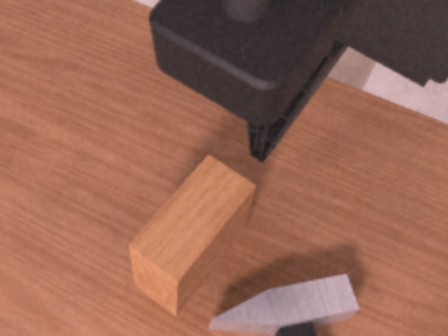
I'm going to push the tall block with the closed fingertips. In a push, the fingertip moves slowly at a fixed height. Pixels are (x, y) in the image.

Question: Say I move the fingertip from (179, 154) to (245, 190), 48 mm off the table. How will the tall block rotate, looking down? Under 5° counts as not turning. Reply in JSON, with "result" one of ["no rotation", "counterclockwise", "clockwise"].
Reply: {"result": "clockwise"}
